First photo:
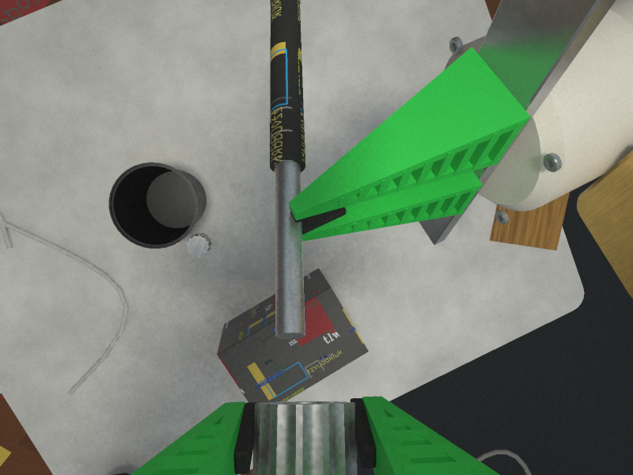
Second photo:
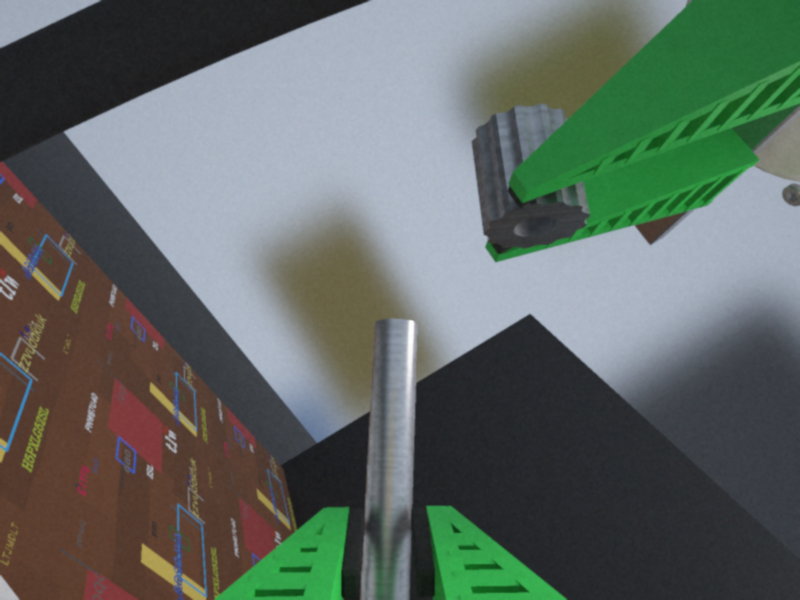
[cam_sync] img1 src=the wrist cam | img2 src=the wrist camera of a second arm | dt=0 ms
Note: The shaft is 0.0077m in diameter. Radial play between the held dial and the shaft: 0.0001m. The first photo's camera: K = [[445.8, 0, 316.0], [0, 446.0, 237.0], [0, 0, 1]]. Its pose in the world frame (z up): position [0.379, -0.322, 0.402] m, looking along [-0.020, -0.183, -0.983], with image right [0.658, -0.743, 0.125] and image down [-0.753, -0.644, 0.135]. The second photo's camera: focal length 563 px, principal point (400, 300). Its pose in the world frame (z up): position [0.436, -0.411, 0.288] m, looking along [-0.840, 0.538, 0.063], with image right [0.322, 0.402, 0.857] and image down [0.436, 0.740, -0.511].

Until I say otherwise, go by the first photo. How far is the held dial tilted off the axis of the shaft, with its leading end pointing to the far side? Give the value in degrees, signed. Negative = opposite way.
-6

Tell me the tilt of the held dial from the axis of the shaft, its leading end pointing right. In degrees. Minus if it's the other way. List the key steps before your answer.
Leading end at (305, 402)
10 mm back along its center line: (305, 461)
If it were straight, that would be at (306, 461)
The difference has a component of 1.6 px left
At about 5.51 px/mm, that's 1.6 / 5.51 = 0.3 mm
Its rear end leans asin(0.3 / 10) = 2° that way, so its leading end points right
Answer: 2

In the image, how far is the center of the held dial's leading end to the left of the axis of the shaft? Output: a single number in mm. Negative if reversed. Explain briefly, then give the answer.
Leading end at (305, 402), shaft at (290, 336)
Gap along the axis ≈ 18.2 mm
Pushed straight on, it lands at (302, 309)
Its miss has a component of 12.5 px right
Scale that way ≈ 4.31 px/mm
Offset = 12.5 / 4.31 = 2.9 mm
Answer: -2.9

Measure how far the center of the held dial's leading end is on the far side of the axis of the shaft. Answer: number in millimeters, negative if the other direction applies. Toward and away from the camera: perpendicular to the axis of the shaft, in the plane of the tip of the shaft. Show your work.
The first photo: leading end at (305, 402), shaft at (290, 336)
The second photo: leading end at (535, 227), shaft at (396, 324)
Let g be the gap along the axis, d the offset away from the first photo's camera, and s the offset to the right in the first photo
s ≈ 2.9 mm
In the first photo it looks 12.5 mm out along the axis: 0.98 g + 0.22 d = 12.5
In the second photo it looks 24.6 mm across the axis (right is positive): -1.0 d - 0.03 s = 24.6
Solving: g = 18.3 mm, d = -24.7 mm
Answer: -24.7
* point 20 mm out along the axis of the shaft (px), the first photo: (291, 420)
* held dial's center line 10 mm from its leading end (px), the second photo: (527, 178)
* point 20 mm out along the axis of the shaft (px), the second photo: (400, 221)
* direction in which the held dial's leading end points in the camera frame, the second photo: [0.07, 0.95, -0.32]
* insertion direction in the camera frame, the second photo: [-0.04, 0.96, -0.29]
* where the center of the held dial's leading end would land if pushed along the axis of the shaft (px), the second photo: (539, 324)

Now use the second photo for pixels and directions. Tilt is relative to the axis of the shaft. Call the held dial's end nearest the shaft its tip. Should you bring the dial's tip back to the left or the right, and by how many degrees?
The left, 6°

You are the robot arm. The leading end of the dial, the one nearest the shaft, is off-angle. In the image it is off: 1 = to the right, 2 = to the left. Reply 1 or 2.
1
